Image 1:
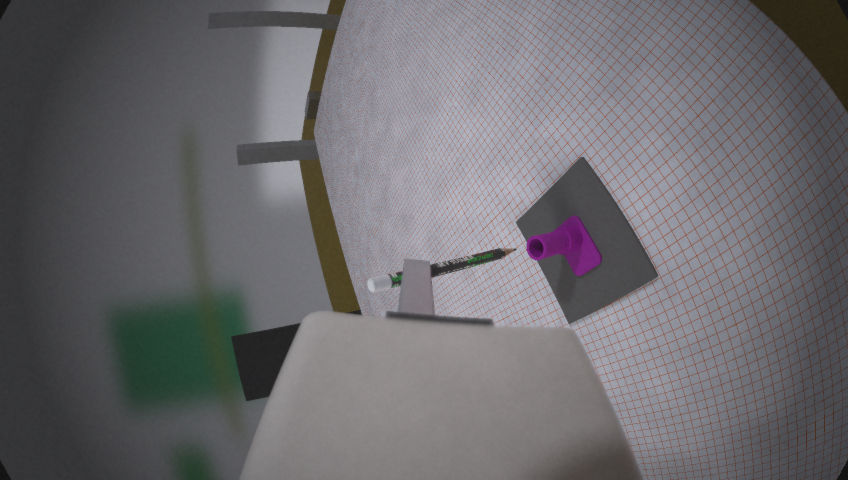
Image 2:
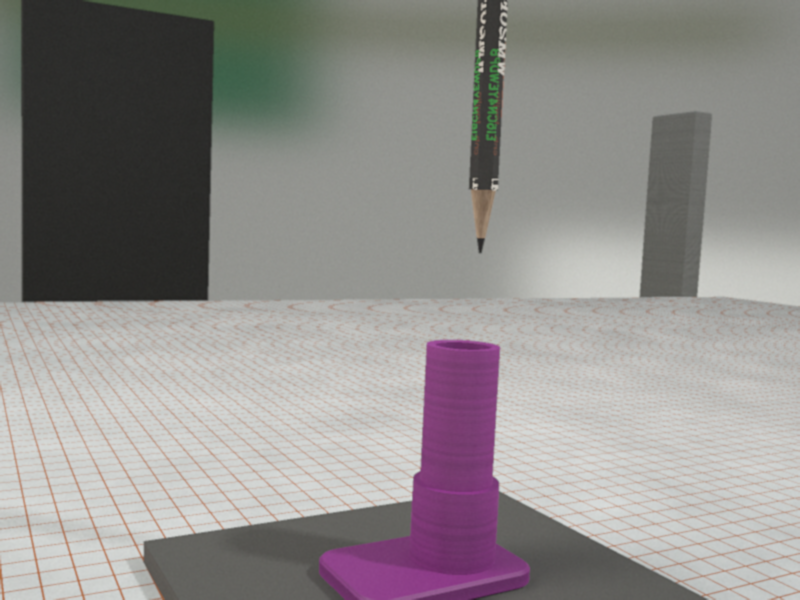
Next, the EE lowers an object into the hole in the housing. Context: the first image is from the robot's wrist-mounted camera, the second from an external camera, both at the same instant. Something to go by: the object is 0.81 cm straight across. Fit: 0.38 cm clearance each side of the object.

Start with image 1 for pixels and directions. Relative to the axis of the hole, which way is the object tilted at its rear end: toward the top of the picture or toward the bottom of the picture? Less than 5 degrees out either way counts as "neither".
neither
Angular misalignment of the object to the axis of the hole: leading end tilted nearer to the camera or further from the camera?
Further
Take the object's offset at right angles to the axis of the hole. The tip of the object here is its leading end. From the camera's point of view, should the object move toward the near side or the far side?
Toward the far side.
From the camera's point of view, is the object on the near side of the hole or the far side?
The near side.
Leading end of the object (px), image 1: [516, 249]
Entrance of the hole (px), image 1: [535, 248]
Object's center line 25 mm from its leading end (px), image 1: [495, 254]
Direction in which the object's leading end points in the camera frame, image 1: [0.83, -0.14, 0.54]
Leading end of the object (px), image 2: [480, 253]
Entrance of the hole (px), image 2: [463, 345]
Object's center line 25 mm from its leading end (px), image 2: [484, 163]
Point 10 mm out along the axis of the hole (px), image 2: [465, 310]
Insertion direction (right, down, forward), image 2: [-0.04, 0.99, 0.10]
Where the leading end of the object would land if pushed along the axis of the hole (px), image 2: [475, 346]
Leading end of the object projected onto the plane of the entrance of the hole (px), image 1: [536, 244]
